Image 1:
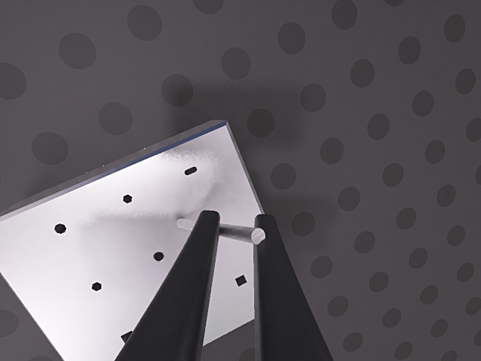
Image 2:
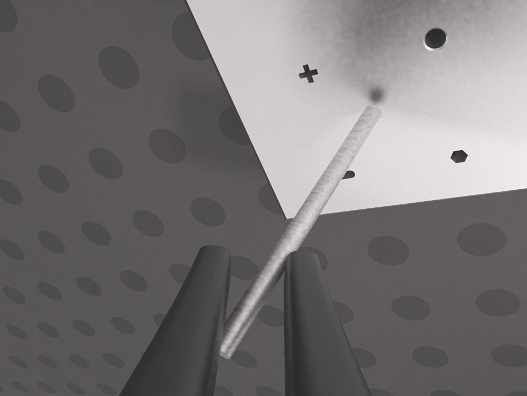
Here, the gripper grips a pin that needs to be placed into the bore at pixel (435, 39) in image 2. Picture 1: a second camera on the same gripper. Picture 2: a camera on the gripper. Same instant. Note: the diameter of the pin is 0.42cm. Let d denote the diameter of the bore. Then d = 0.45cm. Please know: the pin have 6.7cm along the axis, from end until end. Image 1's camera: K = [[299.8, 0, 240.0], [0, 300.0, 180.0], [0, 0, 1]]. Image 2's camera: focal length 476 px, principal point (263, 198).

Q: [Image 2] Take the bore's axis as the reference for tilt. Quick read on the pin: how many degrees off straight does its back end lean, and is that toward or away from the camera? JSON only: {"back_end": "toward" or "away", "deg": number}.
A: {"back_end": "away", "deg": 14.6}

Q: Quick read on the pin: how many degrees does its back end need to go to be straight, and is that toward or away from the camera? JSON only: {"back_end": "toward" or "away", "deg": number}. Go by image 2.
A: {"back_end": "toward", "deg": 14.6}

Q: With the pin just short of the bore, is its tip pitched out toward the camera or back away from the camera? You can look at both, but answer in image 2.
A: Out toward the camera

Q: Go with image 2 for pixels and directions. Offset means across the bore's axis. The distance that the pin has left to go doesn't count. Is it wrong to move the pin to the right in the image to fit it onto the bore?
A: No

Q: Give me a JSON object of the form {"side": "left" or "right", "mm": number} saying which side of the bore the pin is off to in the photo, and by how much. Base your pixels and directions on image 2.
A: {"side": "left", "mm": 11}

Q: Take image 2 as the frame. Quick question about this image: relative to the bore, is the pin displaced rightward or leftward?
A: It's displaced leftward.

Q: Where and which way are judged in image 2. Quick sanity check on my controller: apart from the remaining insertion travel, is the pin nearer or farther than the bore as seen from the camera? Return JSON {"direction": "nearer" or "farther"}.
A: {"direction": "farther"}

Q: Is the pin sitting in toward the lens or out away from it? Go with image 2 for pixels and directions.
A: out

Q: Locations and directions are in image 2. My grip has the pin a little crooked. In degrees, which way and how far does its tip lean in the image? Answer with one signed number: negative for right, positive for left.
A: -15.6°

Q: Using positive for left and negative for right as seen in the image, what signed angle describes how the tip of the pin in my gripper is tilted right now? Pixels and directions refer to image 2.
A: -15.6°
